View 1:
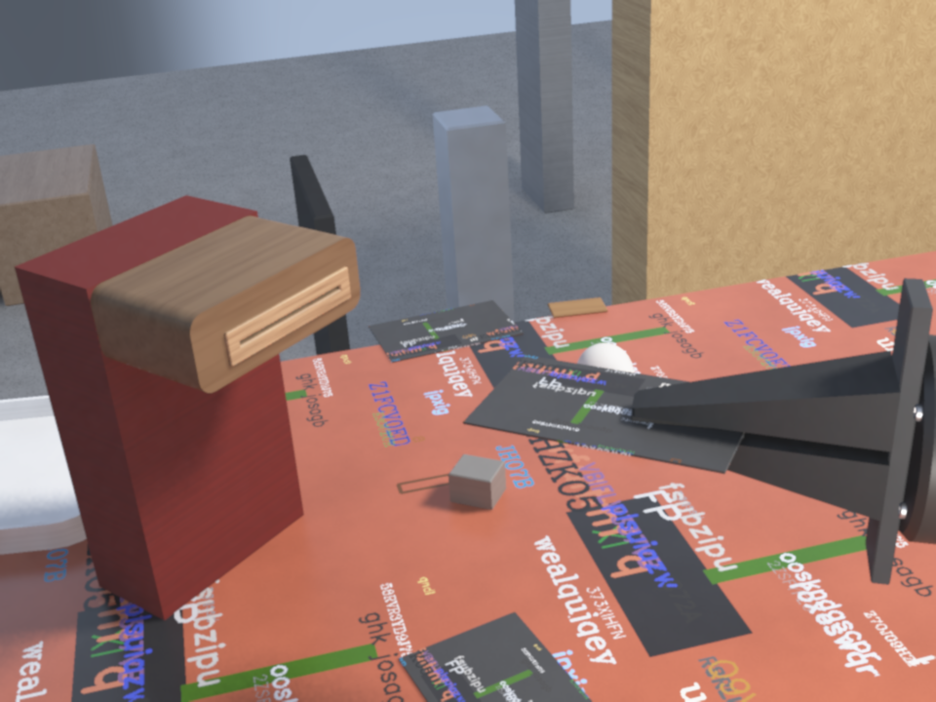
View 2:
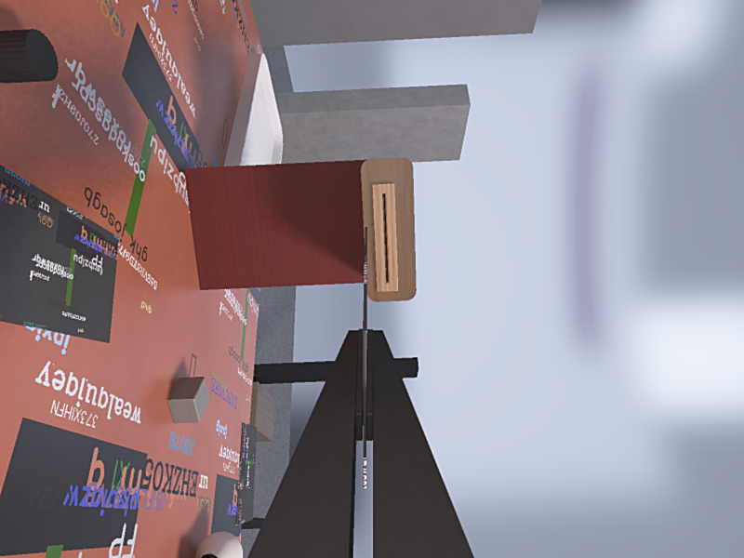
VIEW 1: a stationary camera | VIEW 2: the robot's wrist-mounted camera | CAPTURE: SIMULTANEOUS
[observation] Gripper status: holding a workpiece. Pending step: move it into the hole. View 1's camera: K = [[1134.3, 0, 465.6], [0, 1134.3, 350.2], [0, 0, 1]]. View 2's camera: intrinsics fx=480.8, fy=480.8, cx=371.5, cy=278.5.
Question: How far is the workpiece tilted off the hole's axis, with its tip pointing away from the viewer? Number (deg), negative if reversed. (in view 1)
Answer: -9

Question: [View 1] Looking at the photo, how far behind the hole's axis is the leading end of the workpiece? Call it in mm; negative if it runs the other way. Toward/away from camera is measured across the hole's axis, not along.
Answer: 12.1

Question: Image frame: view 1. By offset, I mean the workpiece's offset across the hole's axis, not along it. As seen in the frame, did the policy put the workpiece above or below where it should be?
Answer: Below

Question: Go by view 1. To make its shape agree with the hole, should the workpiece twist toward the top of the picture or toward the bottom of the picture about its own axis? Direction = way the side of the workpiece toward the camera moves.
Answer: down

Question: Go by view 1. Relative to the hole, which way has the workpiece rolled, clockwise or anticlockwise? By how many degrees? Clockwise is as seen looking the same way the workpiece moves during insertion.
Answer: 3 degrees clockwise

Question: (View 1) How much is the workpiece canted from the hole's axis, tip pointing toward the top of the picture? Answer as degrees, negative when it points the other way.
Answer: -6
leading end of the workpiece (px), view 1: [495, 387]
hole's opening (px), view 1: [292, 314]
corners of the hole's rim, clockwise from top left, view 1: [242, 341], [338, 286], [339, 290], [242, 345]
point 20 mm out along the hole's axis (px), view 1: [332, 325]
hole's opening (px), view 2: [385, 238]
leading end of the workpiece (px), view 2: [366, 285]
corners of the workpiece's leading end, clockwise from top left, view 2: [365, 229], [367, 229], [367, 336], [365, 336]
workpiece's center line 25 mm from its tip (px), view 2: [365, 312]
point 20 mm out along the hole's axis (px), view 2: [386, 244]
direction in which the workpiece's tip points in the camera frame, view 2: [-0.01, -0.41, 0.91]
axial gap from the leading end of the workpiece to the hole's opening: 86.9 mm
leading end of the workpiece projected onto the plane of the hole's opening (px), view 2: [367, 251]
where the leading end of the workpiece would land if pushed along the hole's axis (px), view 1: [309, 333]

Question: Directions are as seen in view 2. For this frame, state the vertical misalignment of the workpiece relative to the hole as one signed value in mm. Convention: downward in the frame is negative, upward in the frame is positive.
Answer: -7.6 mm

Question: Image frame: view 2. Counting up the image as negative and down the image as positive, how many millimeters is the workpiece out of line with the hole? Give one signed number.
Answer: +7.6 mm

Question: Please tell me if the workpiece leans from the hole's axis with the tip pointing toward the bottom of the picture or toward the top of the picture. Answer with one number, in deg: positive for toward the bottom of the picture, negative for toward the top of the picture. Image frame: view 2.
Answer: -11
